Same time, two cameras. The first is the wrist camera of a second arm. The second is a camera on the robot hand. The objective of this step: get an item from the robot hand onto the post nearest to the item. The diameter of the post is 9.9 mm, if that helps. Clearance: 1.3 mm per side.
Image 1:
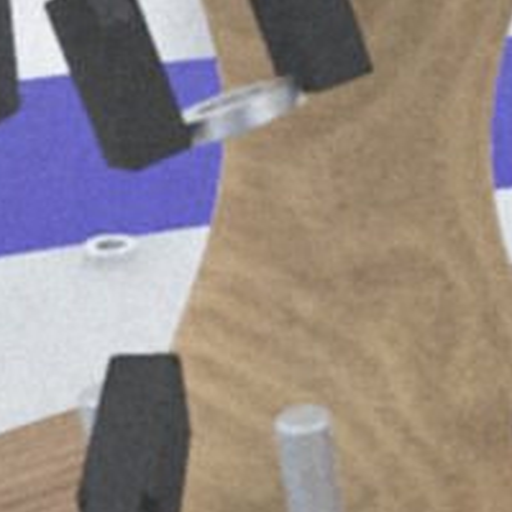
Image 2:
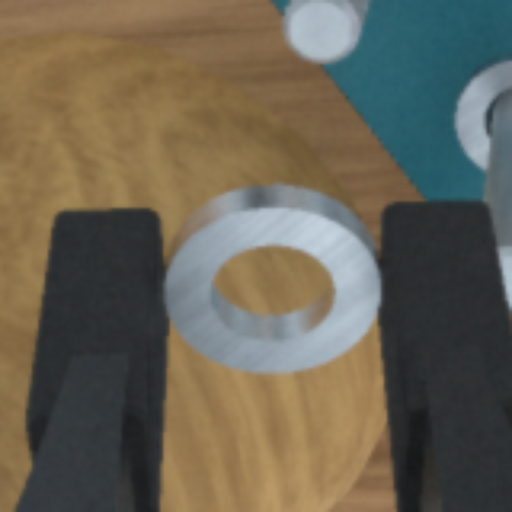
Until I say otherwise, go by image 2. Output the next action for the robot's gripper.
Swing the item's rear end 12° to the left and 4° toward the viewer, pivoting on its leading end. Shift the item 3.0 mm to the left and 2.5 mm toward the viewer. Then guide it straight on.
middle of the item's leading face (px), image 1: (240, 122)
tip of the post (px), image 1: (302, 415)
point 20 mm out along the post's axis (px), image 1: (287, 308)
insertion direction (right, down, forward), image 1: [0.12, 0.88, 0.46]
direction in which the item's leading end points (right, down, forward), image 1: [0.32, 0.85, 0.41]
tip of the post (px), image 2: (320, 30)
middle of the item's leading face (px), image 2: (272, 268)
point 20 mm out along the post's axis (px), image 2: (296, 100)
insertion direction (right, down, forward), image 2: [0.18, -0.55, 0.82]
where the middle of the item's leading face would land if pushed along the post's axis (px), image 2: (337, 55)
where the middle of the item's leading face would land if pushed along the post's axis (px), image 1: (282, 412)
